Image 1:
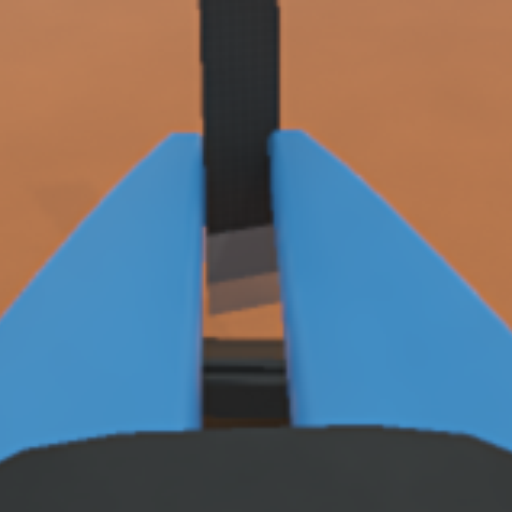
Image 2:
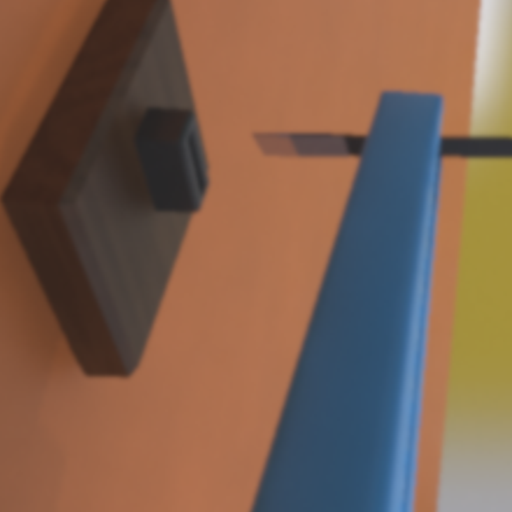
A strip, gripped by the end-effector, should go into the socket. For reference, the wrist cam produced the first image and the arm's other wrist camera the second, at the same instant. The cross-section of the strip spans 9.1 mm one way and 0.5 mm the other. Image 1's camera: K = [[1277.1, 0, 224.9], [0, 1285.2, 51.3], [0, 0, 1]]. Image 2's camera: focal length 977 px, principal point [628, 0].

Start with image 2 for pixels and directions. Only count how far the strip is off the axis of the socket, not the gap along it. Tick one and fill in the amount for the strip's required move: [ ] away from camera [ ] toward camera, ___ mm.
Toward camera, 1.8 mm
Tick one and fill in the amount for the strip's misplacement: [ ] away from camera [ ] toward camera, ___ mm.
Away from camera, 1.8 mm
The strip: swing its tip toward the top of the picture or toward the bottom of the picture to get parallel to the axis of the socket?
up
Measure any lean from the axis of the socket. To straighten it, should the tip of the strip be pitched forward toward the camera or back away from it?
The tip should be pitched back away from the camera.
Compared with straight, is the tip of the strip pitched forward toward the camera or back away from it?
The tip is pitched forward toward the camera.
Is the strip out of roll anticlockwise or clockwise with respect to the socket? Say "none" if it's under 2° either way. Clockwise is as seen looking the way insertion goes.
anticlockwise
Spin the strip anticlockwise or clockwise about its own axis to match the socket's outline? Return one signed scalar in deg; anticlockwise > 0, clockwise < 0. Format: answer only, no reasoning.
-24
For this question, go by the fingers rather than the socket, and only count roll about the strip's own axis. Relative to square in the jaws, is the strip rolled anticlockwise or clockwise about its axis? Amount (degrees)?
anticlockwise, 19°
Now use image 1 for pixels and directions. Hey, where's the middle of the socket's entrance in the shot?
[246, 368]
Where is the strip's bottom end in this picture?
[245, 308]
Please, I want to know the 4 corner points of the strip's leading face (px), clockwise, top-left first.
[207, 314], [281, 300], [282, 302], [209, 316]
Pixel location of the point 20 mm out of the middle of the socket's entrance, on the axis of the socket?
[241, 214]
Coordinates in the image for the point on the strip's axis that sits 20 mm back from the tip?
[242, 146]
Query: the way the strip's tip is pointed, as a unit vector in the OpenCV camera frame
[0.02, 0.96, 0.29]
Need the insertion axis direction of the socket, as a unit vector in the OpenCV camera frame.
[0.04, 0.93, 0.36]
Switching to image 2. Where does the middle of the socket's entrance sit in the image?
[197, 163]
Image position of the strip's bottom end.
[258, 144]
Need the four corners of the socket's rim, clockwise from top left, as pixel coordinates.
[192, 128], [205, 184], [202, 195], [188, 140]
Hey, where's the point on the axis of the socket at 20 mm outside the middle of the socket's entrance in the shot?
[375, 174]
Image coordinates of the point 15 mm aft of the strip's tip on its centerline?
[389, 146]
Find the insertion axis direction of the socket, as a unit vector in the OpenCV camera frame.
[-0.99, -0.09, -0.12]
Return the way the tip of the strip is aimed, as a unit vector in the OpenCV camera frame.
[-0.98, -0.04, -0.18]
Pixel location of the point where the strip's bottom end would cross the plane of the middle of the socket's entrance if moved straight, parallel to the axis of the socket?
[205, 141]
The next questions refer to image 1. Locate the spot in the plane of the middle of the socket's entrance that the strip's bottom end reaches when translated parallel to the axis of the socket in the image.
[247, 352]
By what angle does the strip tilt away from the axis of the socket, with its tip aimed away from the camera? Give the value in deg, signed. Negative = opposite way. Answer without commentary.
-4
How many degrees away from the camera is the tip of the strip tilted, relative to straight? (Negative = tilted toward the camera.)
-4°
